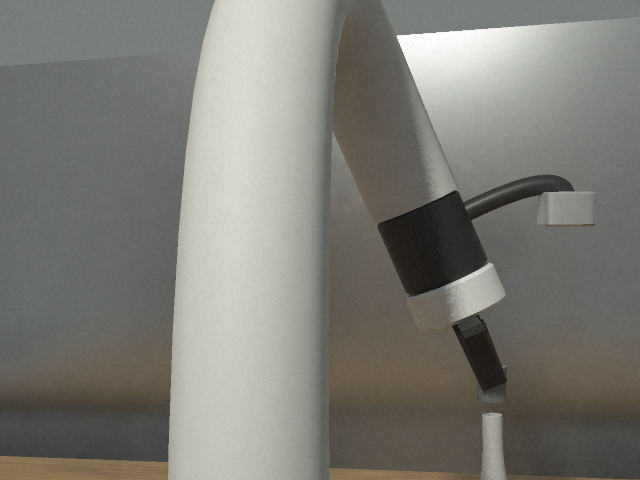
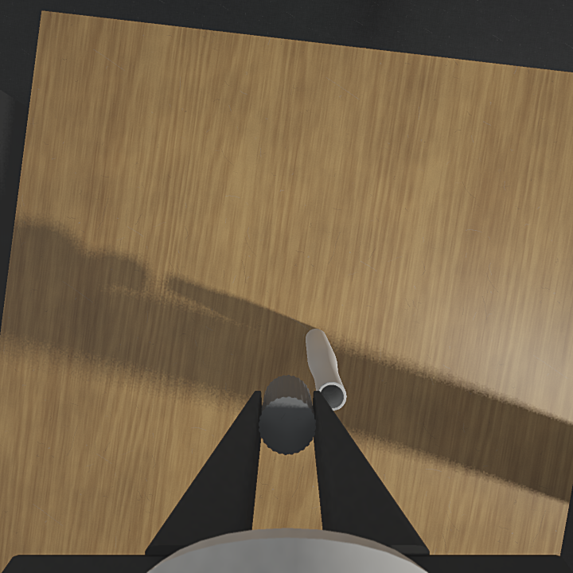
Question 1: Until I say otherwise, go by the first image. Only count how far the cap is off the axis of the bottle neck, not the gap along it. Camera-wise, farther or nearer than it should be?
Farther
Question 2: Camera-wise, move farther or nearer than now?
Nearer
